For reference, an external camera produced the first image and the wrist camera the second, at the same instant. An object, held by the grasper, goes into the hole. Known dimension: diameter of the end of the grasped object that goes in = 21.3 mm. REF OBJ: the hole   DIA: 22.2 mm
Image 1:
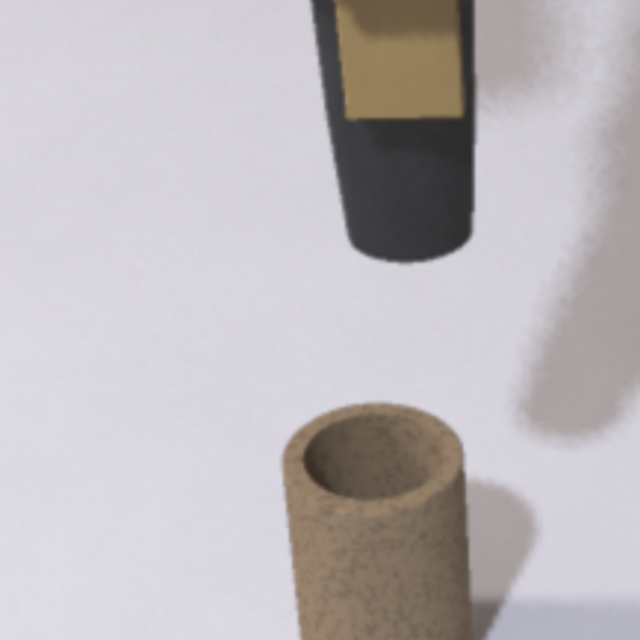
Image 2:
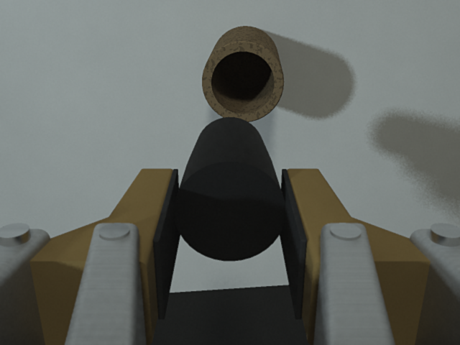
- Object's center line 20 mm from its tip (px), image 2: (229, 178)
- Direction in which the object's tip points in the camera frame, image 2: [0.00, -0.38, 0.92]
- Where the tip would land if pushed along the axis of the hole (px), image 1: (424, 464)

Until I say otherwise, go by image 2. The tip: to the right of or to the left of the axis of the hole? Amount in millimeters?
2 mm left

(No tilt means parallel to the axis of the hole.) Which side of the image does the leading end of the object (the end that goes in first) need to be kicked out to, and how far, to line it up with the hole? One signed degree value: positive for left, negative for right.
-3°

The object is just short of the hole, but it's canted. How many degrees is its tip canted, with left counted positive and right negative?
+3°

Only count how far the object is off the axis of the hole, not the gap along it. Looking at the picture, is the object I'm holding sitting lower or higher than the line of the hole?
lower
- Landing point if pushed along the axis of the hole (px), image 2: (236, 105)
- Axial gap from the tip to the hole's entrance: 44 mm
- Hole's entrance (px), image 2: (242, 83)
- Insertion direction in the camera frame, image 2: [0.05, -0.40, 0.91]
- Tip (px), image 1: (410, 230)
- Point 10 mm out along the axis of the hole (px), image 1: (369, 405)
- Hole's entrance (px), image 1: (372, 456)
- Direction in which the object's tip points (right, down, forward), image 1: [-0.01, 0.77, 0.64]

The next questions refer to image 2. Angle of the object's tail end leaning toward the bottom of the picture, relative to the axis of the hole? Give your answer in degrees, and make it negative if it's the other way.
-1
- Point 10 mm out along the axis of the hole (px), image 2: (241, 90)
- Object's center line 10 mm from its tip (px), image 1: (405, 170)
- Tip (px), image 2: (229, 149)

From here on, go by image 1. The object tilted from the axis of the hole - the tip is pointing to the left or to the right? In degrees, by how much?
1° right
